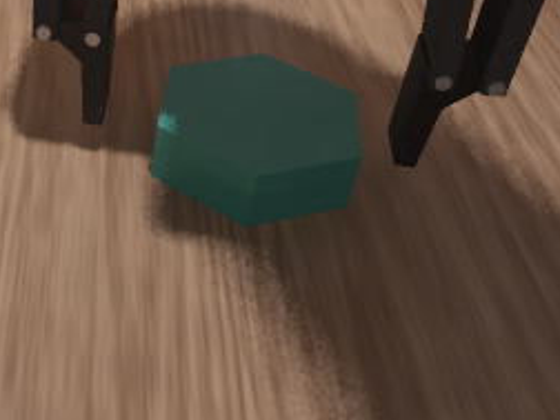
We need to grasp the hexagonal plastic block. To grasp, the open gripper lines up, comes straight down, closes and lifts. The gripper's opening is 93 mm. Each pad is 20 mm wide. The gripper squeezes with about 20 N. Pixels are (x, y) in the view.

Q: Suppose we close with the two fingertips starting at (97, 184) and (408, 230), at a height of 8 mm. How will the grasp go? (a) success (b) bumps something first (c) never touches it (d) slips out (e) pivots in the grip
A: d
